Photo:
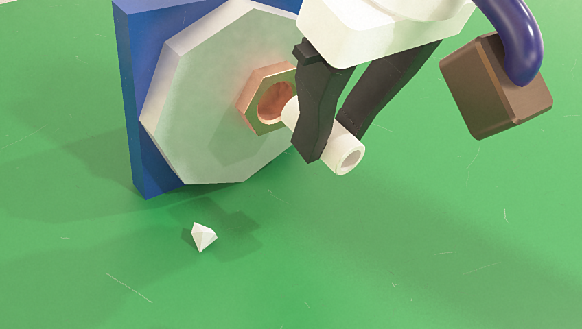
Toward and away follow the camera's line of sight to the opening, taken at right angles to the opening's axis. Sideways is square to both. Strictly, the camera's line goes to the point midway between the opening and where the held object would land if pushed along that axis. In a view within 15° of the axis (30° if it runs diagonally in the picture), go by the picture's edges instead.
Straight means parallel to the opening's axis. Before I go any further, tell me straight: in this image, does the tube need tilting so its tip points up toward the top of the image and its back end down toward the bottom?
No
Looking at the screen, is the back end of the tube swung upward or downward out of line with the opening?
downward
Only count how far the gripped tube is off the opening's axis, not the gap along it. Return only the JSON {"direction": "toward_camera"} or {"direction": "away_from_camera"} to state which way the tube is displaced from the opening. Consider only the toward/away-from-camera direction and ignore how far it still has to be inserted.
{"direction": "toward_camera"}
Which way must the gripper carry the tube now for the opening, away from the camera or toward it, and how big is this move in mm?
Away from the camera, 5.0 mm.
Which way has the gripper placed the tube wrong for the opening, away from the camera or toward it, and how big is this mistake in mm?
Toward the camera, 5.0 mm.
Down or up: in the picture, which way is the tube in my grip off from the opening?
up
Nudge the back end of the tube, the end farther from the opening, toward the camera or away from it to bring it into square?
Toward the camera
